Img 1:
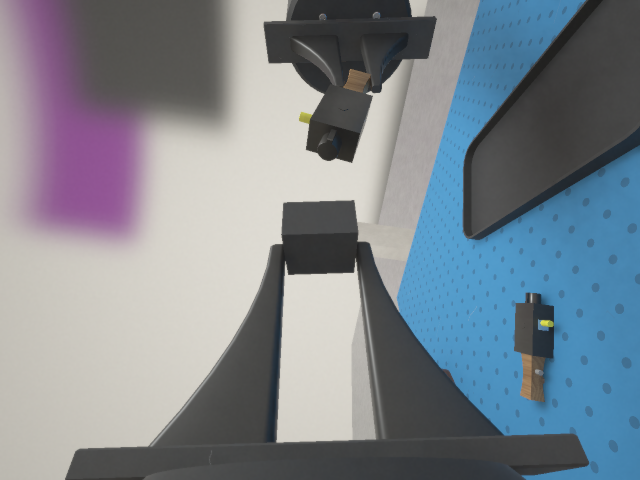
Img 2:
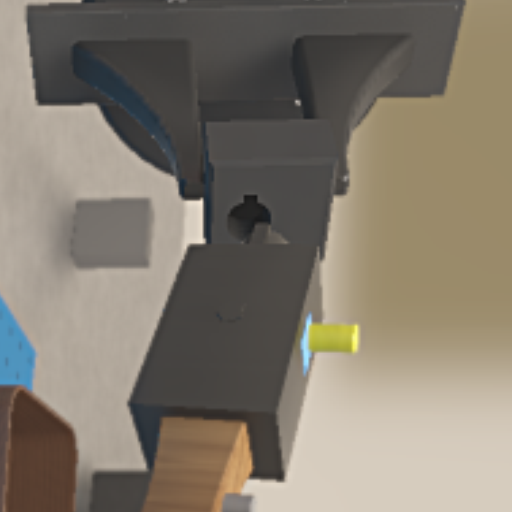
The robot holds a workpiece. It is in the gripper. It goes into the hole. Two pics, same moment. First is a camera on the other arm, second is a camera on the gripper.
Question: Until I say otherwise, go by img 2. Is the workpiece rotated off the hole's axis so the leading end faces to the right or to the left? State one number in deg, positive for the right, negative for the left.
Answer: +16.3

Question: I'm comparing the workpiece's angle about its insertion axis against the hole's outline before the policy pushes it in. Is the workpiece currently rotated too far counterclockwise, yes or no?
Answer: Yes.

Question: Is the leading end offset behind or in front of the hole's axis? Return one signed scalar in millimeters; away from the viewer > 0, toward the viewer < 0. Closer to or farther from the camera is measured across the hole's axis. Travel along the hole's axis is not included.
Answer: -12.2

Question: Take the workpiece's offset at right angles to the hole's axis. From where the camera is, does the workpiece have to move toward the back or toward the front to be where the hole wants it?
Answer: back

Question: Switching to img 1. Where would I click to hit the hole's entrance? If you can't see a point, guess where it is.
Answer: [330, 223]

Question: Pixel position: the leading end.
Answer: [327, 152]

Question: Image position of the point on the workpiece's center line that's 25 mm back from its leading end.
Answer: [340, 123]

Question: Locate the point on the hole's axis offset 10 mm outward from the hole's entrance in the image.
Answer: [329, 205]

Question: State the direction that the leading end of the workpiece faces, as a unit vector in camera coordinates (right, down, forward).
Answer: [-0.25, 0.71, -0.66]

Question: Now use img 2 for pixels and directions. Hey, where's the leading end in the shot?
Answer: [266, 250]

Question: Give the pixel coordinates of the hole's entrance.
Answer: [248, 221]

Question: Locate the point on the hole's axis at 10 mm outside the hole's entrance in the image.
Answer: [252, 250]

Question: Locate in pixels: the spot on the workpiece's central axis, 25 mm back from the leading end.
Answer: [235, 350]

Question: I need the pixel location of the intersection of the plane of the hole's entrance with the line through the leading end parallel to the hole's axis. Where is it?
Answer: [252, 164]

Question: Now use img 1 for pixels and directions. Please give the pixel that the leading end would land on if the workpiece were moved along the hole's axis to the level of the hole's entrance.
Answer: [330, 200]
